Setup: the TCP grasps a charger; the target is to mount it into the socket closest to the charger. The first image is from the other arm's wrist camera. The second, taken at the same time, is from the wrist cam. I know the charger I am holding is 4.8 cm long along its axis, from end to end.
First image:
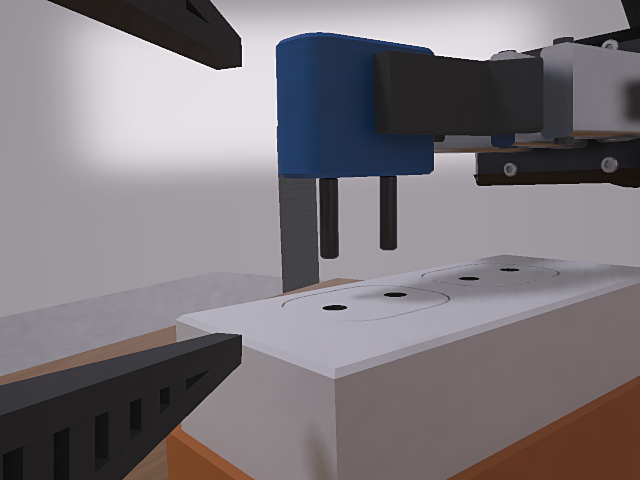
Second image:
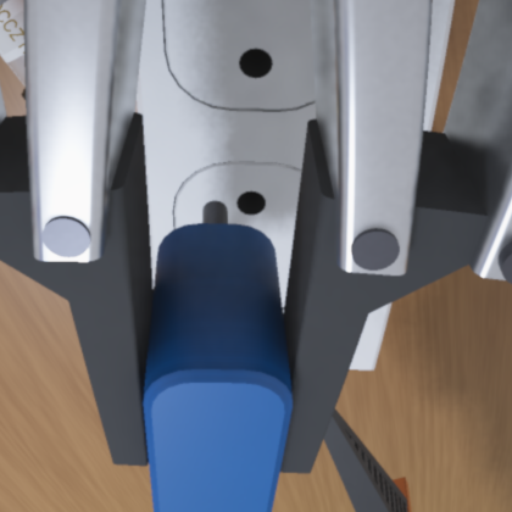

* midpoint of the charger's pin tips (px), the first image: (360, 253)
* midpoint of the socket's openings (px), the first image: (366, 300)
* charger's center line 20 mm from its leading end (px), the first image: (359, 170)
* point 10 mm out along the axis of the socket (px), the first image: (365, 257)
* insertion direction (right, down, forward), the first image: [0.03, 0.99, 0.10]
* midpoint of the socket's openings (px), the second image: (249, 243)
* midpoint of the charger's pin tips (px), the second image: (213, 252)
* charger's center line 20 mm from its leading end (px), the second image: (214, 328)
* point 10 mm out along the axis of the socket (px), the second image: (250, 274)
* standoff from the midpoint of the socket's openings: 0.0098 m
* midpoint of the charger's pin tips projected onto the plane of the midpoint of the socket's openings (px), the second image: (214, 222)
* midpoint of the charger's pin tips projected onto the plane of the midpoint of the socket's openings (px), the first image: (361, 293)
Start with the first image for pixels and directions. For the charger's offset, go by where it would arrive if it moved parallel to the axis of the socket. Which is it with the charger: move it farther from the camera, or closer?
Move it closer to the camera, 8.4 mm.
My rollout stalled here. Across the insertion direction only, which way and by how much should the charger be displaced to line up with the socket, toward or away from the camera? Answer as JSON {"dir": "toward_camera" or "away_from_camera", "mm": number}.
{"dir": "toward_camera", "mm": 8.4}
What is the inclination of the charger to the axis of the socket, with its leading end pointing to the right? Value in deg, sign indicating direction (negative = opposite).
-1
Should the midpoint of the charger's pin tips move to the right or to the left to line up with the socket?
right
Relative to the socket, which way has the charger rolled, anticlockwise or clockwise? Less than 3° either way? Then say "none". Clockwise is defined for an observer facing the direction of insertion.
none
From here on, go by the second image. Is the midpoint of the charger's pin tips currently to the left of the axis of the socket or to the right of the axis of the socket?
left
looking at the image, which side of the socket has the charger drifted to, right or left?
left
